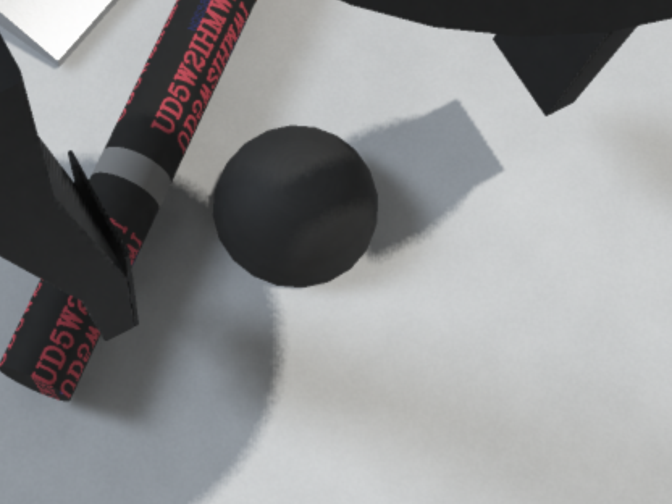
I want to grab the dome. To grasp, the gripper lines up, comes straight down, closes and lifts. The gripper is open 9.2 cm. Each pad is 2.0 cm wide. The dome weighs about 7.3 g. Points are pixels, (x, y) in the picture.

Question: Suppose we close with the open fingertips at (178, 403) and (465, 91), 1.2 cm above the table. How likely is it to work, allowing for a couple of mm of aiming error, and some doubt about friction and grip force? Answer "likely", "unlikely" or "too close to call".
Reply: too close to call
